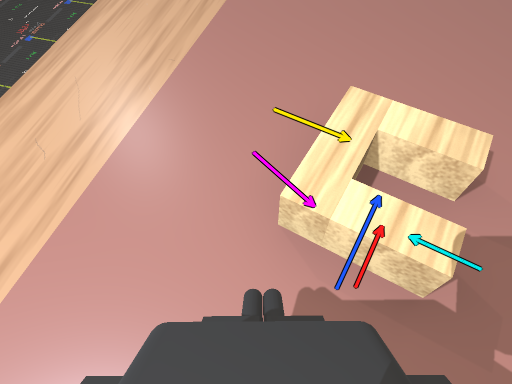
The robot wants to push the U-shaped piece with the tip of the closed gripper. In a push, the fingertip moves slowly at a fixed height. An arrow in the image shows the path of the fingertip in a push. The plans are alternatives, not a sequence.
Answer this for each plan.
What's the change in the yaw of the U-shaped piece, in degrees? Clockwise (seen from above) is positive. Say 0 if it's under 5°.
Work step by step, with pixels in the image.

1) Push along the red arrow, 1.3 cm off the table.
Center of mass: (374, 177)
Path: (355, 286) to (381, 227)
Looking along the push, its line passes 1.5 cm right of the center of mass.
Pushing on the right turns it counterclockwise.
Answer: -10

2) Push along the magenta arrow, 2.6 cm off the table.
Center of mass: (374, 177)
Path: (254, 153) to (313, 205)
Looking along the push, its line passes 4.4 cm right of the center of mass.
Pushing on the right turns it counterclockwise.
Answer: -26
